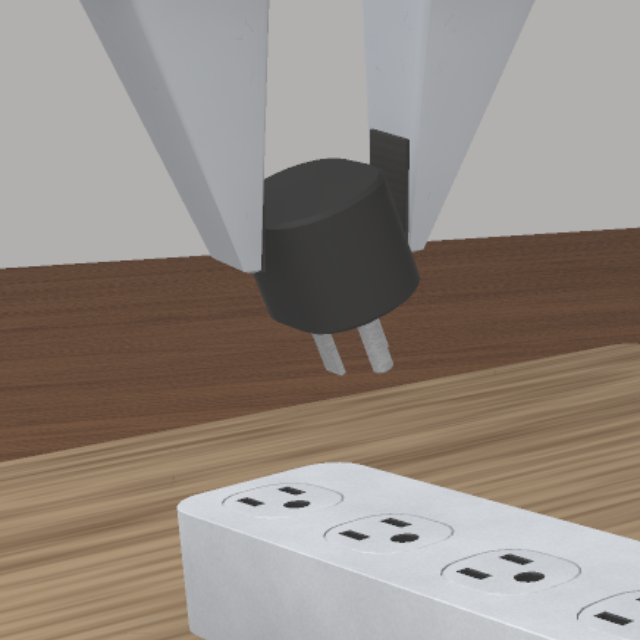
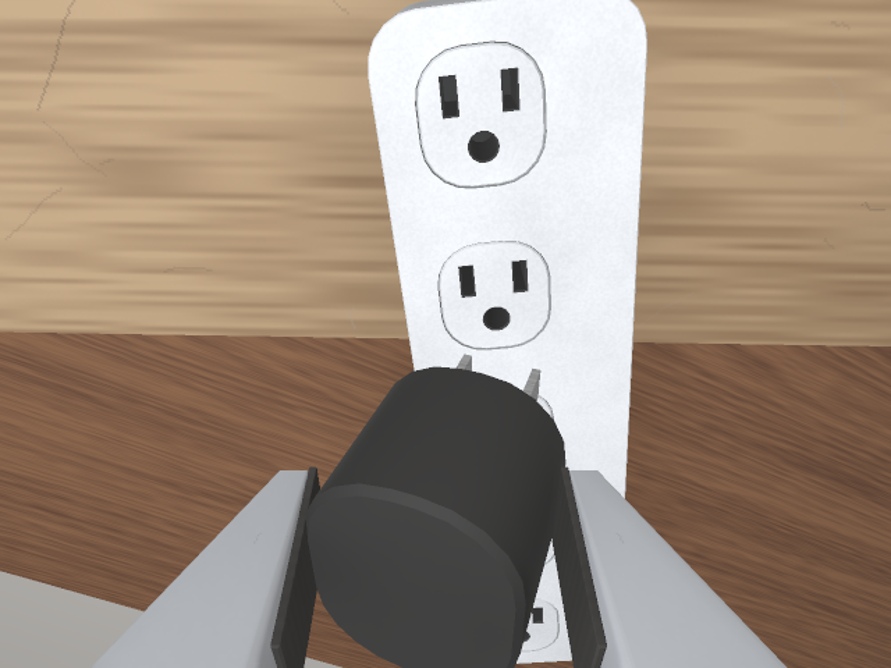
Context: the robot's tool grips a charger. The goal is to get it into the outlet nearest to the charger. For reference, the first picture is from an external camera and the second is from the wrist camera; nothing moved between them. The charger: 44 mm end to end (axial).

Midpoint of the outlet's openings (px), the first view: (388, 533)
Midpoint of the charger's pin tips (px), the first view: (370, 363)
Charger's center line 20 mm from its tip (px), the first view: (341, 287)
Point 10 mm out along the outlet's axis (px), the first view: (386, 492)
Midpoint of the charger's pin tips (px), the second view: (500, 396)
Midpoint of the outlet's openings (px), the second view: (495, 297)
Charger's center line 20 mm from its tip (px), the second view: (466, 470)
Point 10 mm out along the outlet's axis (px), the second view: (497, 317)
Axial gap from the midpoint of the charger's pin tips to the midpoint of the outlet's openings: 41.3 mm
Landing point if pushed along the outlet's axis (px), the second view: (487, 296)
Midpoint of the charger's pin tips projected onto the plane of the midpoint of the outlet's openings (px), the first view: (381, 534)
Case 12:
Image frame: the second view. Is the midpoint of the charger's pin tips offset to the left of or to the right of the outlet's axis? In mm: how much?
Left, 1.7 mm
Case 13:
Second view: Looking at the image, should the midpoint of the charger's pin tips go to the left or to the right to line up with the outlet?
Right
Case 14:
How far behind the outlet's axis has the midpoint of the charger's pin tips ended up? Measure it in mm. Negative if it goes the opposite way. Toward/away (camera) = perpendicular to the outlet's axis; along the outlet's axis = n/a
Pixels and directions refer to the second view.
-0.8
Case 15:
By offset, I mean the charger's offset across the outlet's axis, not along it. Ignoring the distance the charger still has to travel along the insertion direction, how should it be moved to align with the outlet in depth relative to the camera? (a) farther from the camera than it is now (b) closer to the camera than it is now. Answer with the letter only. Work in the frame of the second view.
a
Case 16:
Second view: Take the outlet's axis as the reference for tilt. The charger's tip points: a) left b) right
b
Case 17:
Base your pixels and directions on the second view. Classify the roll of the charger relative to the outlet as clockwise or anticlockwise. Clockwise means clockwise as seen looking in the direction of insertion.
Clockwise
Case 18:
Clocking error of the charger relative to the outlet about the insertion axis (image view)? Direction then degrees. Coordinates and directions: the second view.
CW 6.4 deg
